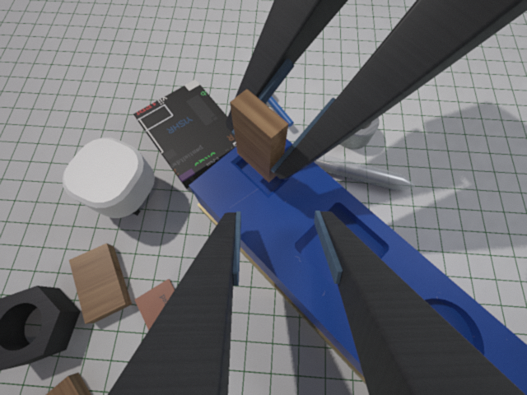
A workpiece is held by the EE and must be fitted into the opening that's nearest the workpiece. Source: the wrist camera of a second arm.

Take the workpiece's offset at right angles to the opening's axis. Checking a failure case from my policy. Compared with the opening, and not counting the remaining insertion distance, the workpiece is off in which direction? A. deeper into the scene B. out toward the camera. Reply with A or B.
B

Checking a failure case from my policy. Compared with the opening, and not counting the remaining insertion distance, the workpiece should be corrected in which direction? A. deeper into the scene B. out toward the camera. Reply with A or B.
A
